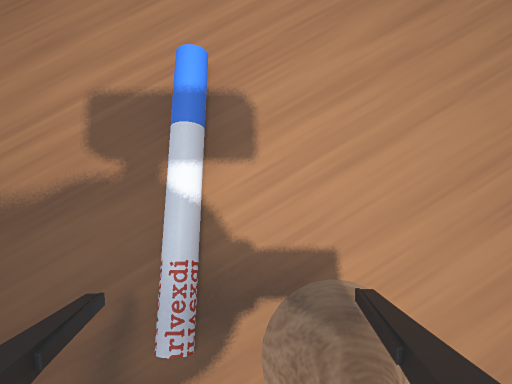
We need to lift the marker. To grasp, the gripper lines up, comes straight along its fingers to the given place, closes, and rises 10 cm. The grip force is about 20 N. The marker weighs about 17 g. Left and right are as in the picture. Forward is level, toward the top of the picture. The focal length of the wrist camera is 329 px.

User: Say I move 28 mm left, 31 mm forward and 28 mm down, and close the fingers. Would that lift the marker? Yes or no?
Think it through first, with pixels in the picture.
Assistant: Open fingertips: (78, 219) and (270, 216)
Their height above the table: 8 mm
Way in: clear.
The fingers overlap it by 9 mm from their tips.
Width at the pads: 15 mm
Once gripped, the pads press on it about 5° from head-on.
Weight: about 17 g
Center of mass: (184, 188)
The pads can hold that.
Answer: Yes
